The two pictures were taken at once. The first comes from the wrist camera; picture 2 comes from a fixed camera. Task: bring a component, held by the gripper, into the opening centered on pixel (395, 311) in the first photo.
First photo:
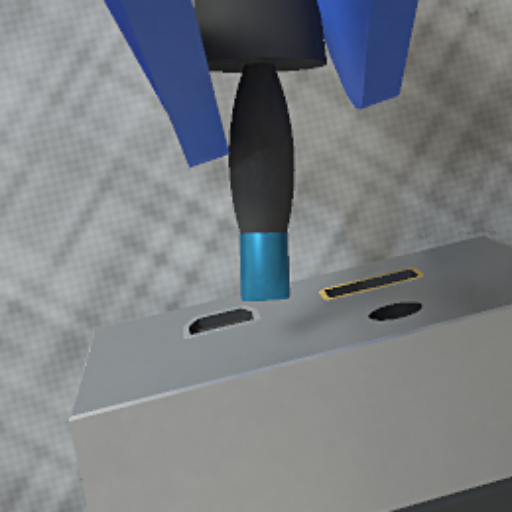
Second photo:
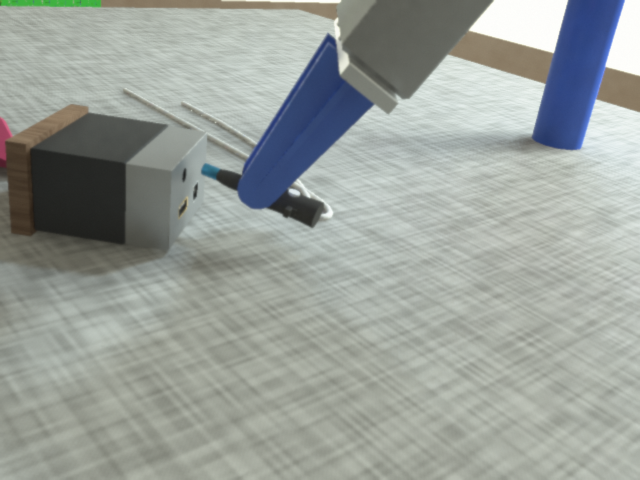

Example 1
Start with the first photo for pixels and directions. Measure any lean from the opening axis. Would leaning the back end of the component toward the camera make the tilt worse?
No

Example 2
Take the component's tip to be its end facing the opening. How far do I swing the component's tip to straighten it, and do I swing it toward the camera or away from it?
11°, away from the camera

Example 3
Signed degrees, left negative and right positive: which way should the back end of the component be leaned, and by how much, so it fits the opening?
-10°

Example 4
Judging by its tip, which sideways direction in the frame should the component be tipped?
Right

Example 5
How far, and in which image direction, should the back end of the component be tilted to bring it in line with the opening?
10° to the left

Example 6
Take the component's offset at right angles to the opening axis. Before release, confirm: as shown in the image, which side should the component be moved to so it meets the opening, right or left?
Right

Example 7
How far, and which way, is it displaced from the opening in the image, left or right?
15.2 mm left

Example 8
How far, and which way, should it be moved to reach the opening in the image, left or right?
15.2 mm right
